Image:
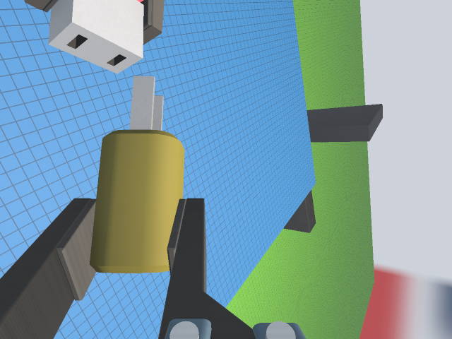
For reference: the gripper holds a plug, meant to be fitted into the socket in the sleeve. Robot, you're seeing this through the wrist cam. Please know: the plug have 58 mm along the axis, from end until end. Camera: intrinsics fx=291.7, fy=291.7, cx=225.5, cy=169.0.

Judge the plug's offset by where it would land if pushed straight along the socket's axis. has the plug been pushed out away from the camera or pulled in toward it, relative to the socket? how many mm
pushed out away from the camera, 3.5 mm
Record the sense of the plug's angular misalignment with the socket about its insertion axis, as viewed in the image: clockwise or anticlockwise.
clockwise
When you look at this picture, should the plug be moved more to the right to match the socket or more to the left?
left
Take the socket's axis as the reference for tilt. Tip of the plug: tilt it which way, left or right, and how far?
3.0° to the left
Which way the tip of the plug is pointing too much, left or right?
It points too much to the right.
